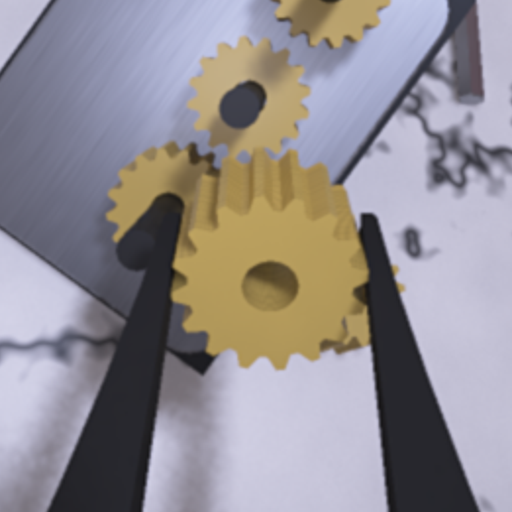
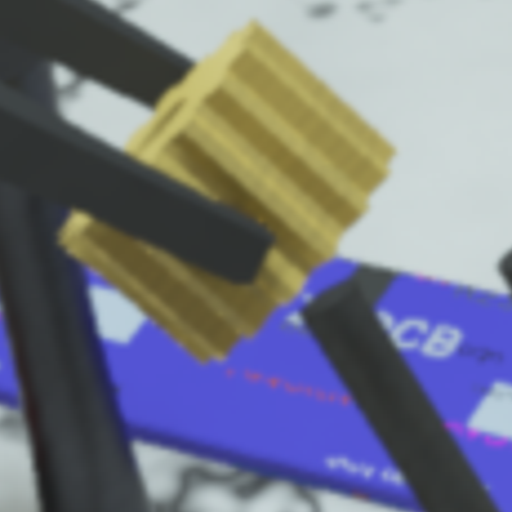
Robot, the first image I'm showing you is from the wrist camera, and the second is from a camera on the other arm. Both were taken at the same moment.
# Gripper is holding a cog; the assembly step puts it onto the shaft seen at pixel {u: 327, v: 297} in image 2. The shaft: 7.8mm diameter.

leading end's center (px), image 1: [268, 226]
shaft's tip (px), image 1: [136, 250]
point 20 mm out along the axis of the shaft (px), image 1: [114, 279]
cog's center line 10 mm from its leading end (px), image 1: [269, 256]
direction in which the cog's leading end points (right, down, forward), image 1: [-0.02, -0.29, 0.96]
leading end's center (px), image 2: [297, 254]
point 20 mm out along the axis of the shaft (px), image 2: [234, 149]
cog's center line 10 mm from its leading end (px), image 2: [224, 189]
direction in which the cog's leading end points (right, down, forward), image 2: [0.72, 0.64, 0.26]
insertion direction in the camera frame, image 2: [0.51, 0.80, 0.31]
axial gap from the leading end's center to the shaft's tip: 12.6 mm
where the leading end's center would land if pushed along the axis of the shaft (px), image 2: [360, 354]
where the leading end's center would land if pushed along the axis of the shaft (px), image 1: [269, 212]
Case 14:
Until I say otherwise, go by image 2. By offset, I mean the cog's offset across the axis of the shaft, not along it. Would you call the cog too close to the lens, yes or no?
Yes
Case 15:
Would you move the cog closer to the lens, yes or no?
No
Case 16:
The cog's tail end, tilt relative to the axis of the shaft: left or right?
left
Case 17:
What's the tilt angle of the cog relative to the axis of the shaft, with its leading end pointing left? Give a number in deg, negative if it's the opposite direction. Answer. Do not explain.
-16
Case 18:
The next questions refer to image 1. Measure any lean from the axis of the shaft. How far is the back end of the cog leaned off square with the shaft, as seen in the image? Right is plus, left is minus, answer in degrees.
2°
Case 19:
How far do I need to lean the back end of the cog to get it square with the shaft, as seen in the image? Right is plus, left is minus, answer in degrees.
-2°
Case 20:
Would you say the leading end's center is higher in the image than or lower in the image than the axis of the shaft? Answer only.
higher
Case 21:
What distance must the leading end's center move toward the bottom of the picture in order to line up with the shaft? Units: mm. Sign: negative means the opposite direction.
7.2
